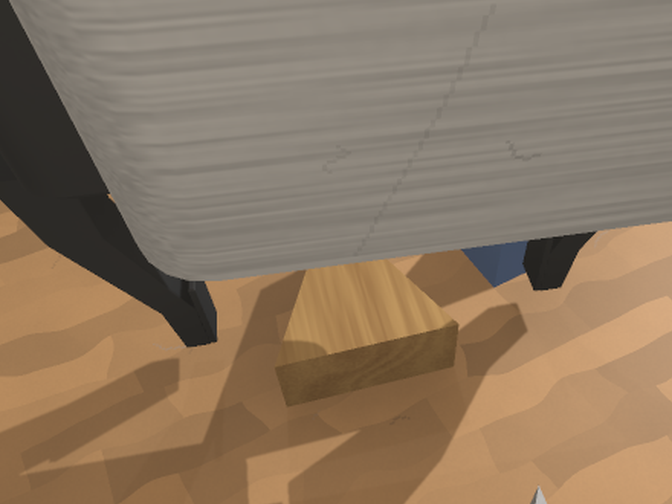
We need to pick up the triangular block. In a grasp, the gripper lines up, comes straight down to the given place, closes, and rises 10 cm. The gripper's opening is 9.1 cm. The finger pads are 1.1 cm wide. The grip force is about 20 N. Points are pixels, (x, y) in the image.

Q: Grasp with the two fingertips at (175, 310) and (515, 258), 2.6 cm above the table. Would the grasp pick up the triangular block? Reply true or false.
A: false
